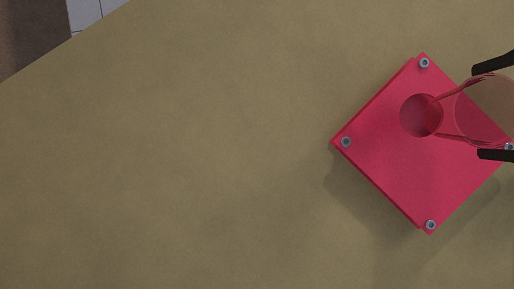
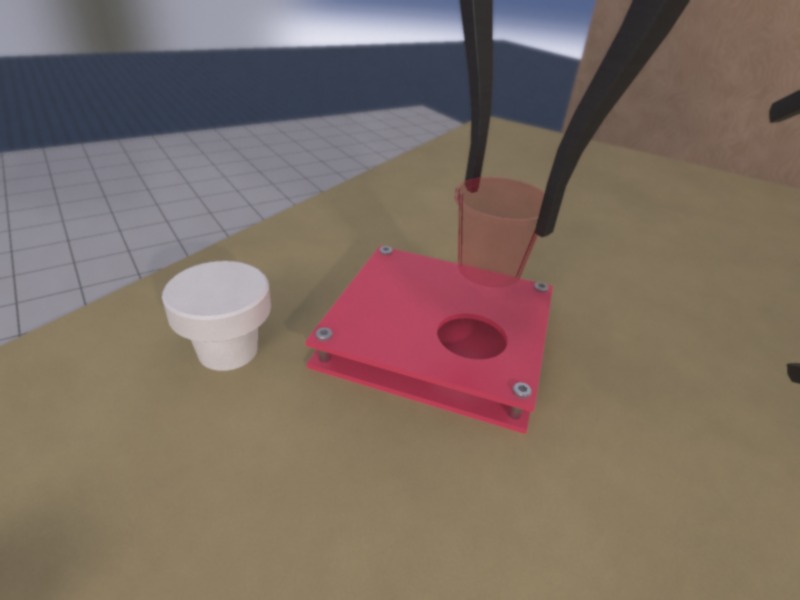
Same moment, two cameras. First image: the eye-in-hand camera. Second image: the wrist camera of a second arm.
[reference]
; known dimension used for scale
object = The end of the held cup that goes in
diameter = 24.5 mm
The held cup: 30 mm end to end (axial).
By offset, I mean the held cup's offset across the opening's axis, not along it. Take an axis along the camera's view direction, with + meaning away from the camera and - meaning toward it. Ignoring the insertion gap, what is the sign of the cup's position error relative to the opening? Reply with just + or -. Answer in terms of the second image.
+
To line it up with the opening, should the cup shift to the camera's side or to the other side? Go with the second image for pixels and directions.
the camera's side
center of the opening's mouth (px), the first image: (421, 115)
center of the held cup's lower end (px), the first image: (444, 116)
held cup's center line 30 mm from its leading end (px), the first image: (489, 110)
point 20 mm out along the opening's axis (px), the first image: (440, 113)
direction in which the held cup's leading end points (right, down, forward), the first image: [0.00, -0.01, 1.00]
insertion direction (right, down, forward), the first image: [0.01, -0.03, 1.00]
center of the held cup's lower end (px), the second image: (489, 269)
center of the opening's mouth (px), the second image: (472, 335)
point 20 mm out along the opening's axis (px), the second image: (480, 296)
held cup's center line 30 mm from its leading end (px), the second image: (504, 197)
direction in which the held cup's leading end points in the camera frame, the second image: [-0.06, 0.79, 0.61]
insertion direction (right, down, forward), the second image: [-0.07, 0.81, 0.59]
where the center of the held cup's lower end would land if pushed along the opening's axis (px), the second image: (476, 329)
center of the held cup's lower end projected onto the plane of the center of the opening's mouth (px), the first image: (415, 119)
